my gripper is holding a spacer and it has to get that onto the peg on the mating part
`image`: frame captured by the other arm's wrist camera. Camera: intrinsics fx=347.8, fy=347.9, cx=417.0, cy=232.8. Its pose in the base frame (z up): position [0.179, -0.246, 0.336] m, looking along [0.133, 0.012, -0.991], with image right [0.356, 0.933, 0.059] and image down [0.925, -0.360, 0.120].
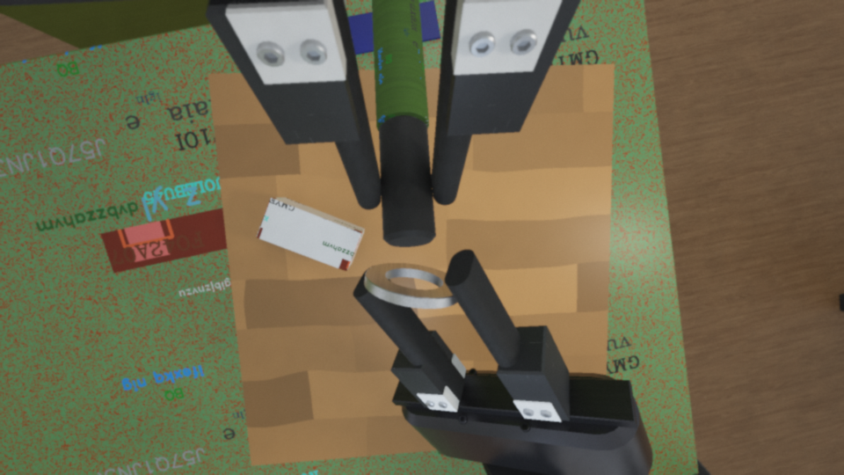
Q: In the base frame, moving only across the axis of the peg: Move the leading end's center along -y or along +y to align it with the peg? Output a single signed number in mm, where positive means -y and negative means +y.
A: +1
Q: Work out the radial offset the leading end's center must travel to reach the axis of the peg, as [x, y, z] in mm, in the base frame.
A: [-1.1, -0.7, 2.1]
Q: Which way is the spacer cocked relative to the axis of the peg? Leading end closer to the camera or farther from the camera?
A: Closer
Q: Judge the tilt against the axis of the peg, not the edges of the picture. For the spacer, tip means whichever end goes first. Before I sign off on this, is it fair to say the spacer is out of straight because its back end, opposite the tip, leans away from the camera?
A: Yes
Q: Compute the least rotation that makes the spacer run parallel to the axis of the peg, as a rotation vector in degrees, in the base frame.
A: [-13, -25, 10]
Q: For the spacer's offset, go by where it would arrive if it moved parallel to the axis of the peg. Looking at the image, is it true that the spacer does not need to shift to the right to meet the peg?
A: Yes
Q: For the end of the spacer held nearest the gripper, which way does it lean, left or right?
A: left
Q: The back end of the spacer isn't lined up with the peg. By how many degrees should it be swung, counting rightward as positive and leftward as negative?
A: +12°
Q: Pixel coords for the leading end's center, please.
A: (414, 278)
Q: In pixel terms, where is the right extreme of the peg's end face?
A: (431, 240)
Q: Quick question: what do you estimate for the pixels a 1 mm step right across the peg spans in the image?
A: 2.4
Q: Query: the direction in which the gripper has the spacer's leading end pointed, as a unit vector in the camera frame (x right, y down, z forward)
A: [0.15, -0.97, -0.20]
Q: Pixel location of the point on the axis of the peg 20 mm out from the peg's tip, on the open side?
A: (412, 290)
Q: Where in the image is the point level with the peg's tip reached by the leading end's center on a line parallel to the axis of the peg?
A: (412, 243)
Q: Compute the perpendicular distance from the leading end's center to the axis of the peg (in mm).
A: 2 mm
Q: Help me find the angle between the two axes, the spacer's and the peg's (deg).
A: 30 degrees
